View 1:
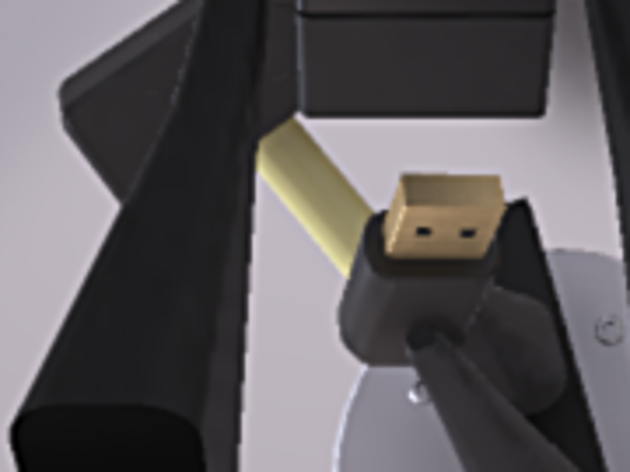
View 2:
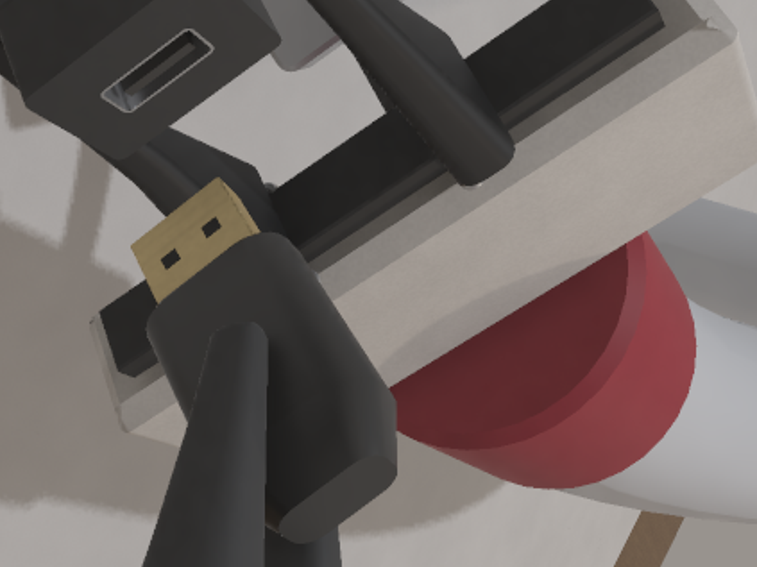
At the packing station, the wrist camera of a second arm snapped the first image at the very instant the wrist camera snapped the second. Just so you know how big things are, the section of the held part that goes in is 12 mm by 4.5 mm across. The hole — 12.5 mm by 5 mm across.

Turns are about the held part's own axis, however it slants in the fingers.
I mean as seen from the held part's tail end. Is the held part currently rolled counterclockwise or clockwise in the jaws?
counterclockwise
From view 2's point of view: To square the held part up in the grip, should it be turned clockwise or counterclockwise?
clockwise
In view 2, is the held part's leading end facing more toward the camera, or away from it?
away
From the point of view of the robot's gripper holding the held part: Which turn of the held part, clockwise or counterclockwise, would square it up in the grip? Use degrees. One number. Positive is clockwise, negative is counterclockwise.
5
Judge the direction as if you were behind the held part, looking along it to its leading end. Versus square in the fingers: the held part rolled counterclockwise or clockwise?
counterclockwise
